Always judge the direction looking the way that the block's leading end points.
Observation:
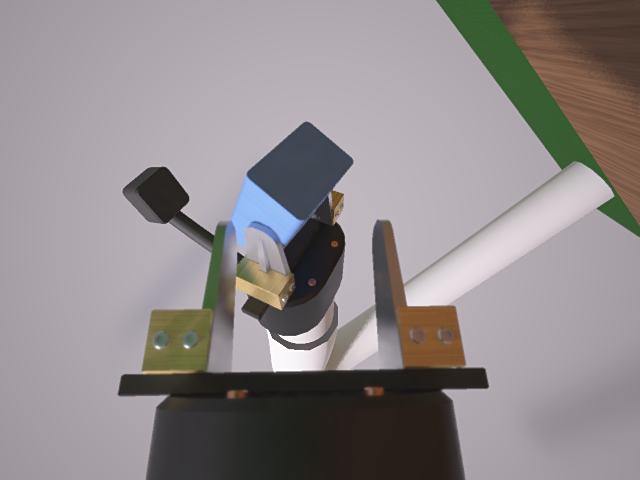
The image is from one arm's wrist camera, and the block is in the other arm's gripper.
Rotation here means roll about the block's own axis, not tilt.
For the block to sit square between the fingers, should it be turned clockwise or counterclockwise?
clockwise
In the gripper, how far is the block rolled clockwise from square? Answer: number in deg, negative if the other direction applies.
-5
